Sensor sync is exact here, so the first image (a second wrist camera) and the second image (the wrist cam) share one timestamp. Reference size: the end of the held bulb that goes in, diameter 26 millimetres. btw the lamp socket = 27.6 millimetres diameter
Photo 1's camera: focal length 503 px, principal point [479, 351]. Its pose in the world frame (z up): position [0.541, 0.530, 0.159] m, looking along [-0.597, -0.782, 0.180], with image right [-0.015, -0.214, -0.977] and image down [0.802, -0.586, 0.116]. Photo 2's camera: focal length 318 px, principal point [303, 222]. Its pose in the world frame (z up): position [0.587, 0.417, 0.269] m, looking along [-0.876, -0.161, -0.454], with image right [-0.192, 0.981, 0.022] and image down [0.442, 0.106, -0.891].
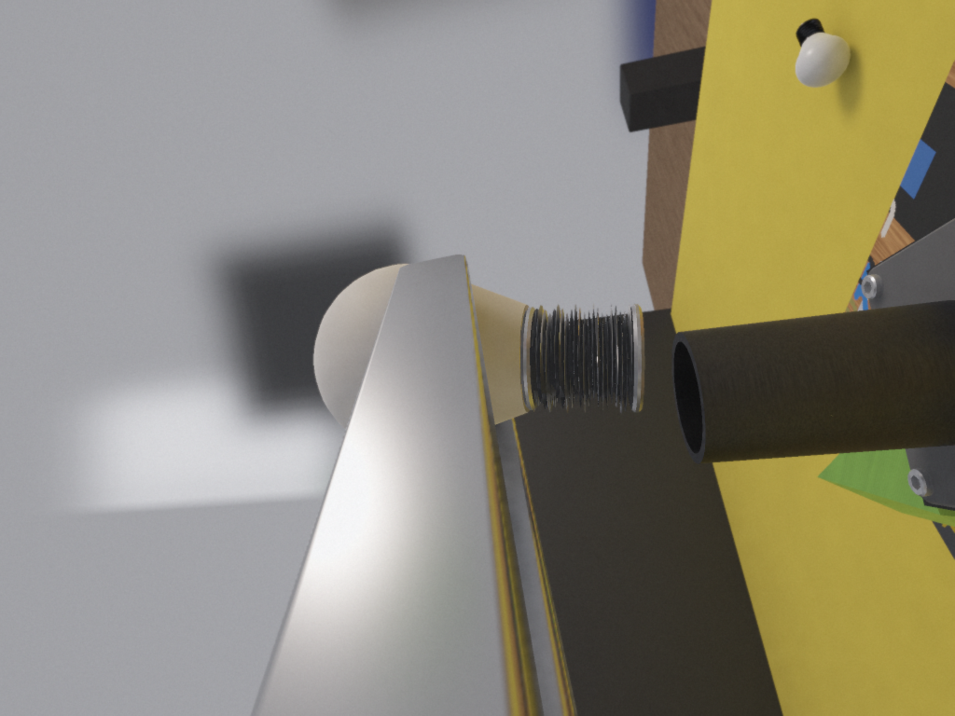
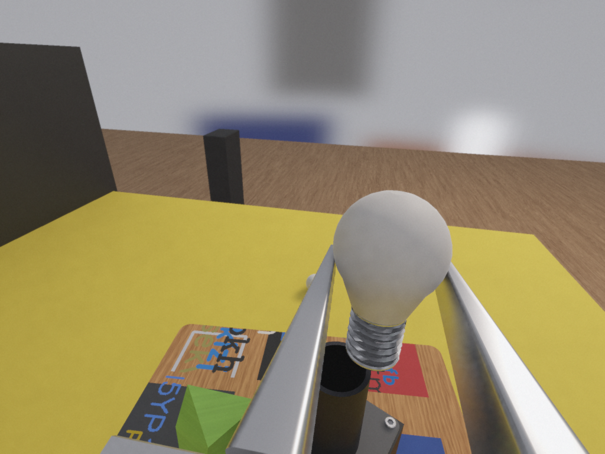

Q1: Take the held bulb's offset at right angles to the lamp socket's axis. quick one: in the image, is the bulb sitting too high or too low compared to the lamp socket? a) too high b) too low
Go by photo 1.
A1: a
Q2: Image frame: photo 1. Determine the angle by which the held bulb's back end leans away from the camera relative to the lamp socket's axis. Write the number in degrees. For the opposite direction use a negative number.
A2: 3
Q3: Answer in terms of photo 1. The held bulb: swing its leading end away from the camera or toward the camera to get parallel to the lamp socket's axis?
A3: away
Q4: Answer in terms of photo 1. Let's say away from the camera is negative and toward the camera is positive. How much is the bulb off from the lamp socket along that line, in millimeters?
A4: +11.3 mm
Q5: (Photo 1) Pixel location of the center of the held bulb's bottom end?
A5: [640, 358]
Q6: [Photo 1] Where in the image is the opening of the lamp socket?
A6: [686, 396]
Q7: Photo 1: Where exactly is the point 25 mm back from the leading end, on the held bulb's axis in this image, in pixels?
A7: [532, 358]
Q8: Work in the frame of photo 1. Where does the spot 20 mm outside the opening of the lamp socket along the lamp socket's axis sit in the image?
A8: [603, 404]
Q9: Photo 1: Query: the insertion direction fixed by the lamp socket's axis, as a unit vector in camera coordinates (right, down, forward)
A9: [0.98, -0.12, -0.18]
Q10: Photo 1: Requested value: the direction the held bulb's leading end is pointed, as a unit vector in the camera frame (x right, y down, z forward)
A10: [0.97, -0.01, -0.24]
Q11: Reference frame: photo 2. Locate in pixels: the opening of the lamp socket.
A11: [338, 366]
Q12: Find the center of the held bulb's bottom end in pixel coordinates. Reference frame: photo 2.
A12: [371, 351]
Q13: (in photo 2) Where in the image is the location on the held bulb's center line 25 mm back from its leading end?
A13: [379, 308]
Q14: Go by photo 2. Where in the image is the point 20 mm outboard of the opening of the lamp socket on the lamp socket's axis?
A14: [341, 337]
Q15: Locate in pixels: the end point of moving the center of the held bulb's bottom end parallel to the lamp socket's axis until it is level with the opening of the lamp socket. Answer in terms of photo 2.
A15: [368, 367]
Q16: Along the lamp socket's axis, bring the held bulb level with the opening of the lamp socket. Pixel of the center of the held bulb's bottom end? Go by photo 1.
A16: [691, 352]
